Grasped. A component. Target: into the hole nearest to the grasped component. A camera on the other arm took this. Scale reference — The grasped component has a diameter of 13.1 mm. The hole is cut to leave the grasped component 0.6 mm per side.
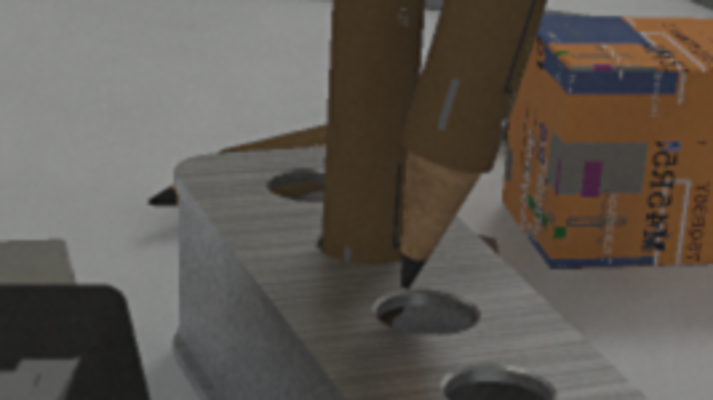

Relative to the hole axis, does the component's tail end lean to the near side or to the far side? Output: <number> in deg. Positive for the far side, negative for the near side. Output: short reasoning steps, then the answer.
If it were straight, the component would be seen about 66° from end-on
It's seen about 70° from end-on
Its tail end leans 70 - 66 = 4° to the far side, so its leading end points to the near side
Final answer: 4

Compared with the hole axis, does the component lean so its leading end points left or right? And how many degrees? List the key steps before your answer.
Leading end at [405, 287]
30 mm back along its center line: [468, 88]
If it were straight, that would be at [418, 82]
The difference has a component of 49.4 px right
At about 7.5 px/mm, that's 49.4 / 7.5 = 6.6 mm
Its tail end leans asin(6.6 / 30) = 13° that way, so its leading end points left
Final answer: 13° left

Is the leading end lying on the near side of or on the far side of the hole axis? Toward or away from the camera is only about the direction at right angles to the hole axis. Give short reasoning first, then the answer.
Leading end at [405, 287], hole at [427, 311]
Gap along the axis ≈ 2.4 mm
Pushed straight in, it lands at [404, 302]
Its miss has a component of 7.7 px to the far side
Scale that way ≈ 2.97 px/mm
Offset = 7.7 / 2.97 = 2.6 mm
Final answer: Far side

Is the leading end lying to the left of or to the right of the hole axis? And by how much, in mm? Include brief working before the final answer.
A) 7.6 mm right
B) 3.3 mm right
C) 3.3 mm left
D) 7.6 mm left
Leading end at [405, 287], hole at [427, 311]
Gap along the axis ≈ 2.4 mm
Pushed straight in, it lands at [404, 302]
Its miss has a component of 23.7 px left
Scale that way ≈ 7.17 px/mm
Offset = 23.7 / 7.17 = 3.3 mm
Final answer: C

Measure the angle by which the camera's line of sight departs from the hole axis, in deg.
65

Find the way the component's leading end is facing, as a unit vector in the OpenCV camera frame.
[-0.33, 0.89, 0.33]

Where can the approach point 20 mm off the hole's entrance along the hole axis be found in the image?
[437, 178]

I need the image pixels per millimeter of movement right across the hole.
7.2
